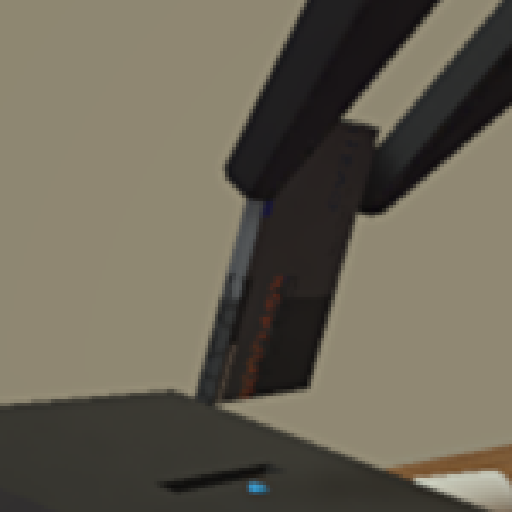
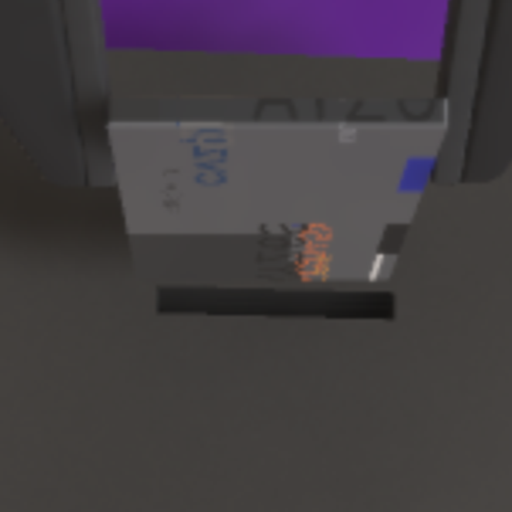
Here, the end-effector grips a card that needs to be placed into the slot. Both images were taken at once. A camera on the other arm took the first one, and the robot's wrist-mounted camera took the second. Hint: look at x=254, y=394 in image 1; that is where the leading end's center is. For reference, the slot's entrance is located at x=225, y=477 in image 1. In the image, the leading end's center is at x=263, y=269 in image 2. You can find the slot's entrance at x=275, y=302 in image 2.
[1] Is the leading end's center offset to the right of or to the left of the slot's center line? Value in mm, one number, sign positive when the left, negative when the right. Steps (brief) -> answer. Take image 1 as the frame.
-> Leading end at x=254, y=394, slot at x=225, y=477
Gap along the axis ≈ 9.7 mm
Pushed straight in, it lands at x=232, y=475
Its miss has a component of 6.0 px to the right
Scale that way ≈ 9.06 px/mm
Offset = 6.0 / 9.06 = 0.7 mm
So: -0.7
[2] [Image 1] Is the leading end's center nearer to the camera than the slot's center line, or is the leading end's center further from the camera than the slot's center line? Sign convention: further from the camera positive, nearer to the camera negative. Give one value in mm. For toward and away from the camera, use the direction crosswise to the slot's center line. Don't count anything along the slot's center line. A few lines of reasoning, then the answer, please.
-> Image 1: leading end at x=254, y=394, slot at x=225, y=477
Image 2: leading end at x=263, y=269, slot at x=275, y=302
Let g be the gap along the axis, d the offset away from image 1's camera, and s the offset to the right in image 1
s ≈ 0.7 mm
In image 1 it looks 9.7 mm out along the axis: 0.97 g + 0.25 d = 9.7
In image 2 it looks -1.5 mm across the axis (right is positive): -0.86 d - 0.51 s = -1.5
Solving: g = 9.7 mm, d = 1.3 mm
So: 1.3
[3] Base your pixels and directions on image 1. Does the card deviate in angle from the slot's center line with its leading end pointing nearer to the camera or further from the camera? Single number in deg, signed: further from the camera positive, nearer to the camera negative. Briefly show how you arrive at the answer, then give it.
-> If it were straight, the card would be seen about 79° from end-on
It's seen about 78° from end-on
Its tail end leans 79 - 78 = 1° nearer to the camera, so its leading end points further from the camera
So: 1
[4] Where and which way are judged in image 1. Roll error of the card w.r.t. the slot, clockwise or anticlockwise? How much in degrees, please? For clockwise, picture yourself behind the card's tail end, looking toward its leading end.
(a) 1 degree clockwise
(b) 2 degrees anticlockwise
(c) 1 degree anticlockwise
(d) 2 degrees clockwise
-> b
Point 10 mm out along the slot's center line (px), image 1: x=248, y=392
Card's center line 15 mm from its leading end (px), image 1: x=289, y=266
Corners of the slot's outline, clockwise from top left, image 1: x=154, y=484, x=267, y=463, x=288, y=471, x=177, y=493
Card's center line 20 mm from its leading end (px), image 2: x=271, y=182
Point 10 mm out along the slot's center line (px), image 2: x=278, y=268
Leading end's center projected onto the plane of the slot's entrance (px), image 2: x=261, y=302
